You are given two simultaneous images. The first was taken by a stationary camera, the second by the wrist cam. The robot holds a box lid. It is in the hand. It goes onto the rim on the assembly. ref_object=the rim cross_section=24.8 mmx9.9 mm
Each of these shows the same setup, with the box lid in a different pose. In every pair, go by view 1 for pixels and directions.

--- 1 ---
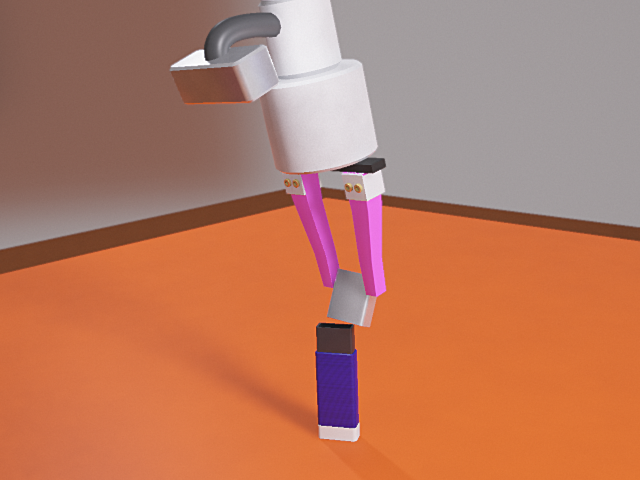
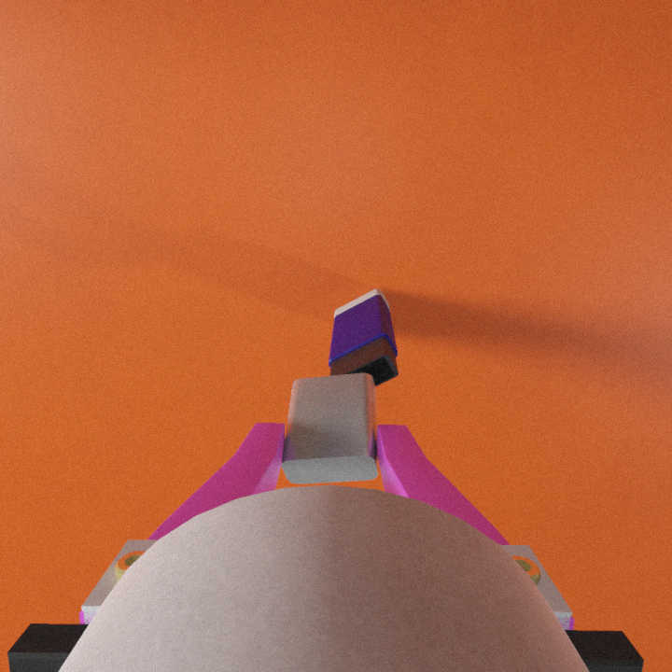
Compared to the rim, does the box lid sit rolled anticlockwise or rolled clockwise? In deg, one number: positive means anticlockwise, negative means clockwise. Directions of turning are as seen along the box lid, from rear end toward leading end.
-20
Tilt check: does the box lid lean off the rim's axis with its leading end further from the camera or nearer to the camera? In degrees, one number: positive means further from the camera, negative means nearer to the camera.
-16
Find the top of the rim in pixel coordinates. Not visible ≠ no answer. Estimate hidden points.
[335, 325]
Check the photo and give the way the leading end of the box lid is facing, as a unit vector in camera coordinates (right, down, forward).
[-0.23, 0.97, -0.03]

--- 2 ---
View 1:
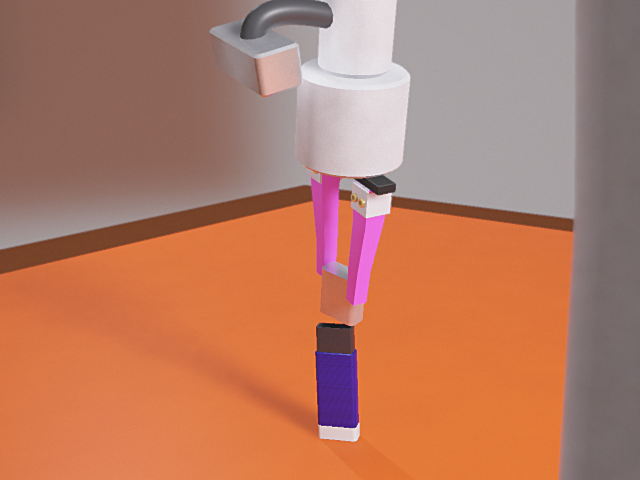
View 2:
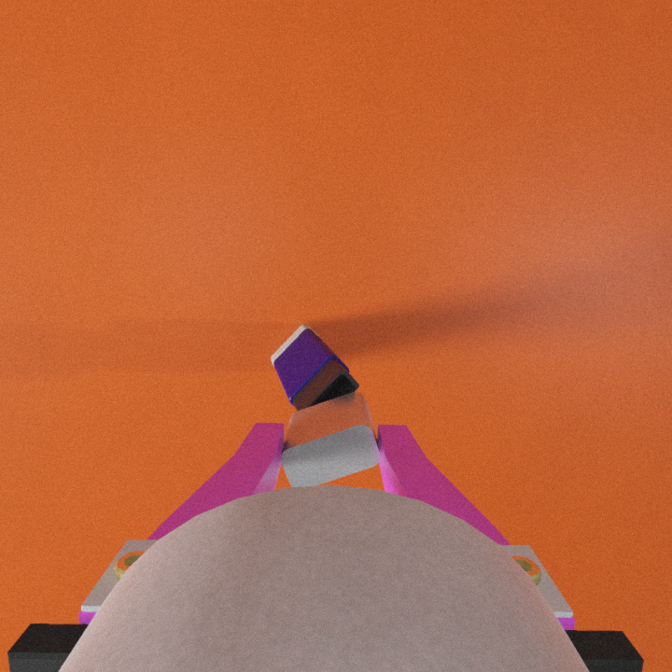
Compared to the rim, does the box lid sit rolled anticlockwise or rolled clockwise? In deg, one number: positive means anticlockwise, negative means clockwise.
-25
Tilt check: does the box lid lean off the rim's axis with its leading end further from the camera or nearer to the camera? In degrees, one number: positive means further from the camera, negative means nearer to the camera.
14
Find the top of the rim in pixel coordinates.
[335, 325]
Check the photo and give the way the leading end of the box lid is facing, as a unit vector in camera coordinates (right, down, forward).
[-0.04, 0.89, 0.46]

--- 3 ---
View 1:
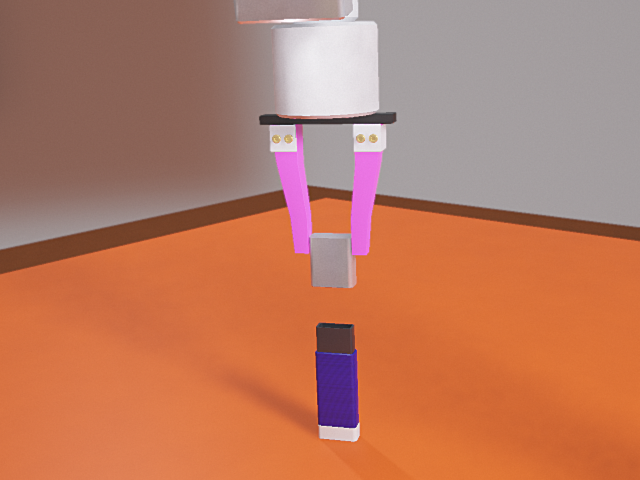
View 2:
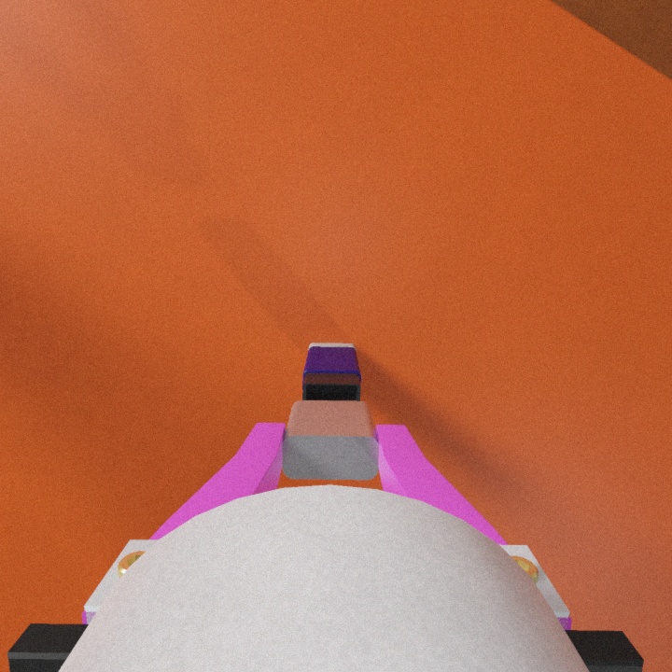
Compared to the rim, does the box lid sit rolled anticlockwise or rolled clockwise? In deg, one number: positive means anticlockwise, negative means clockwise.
0
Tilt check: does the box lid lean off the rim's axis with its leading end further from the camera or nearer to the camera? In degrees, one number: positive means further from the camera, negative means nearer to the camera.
0
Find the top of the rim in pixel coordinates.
[335, 325]
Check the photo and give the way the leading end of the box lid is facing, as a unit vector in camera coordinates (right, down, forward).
[0.04, 0.97, 0.23]
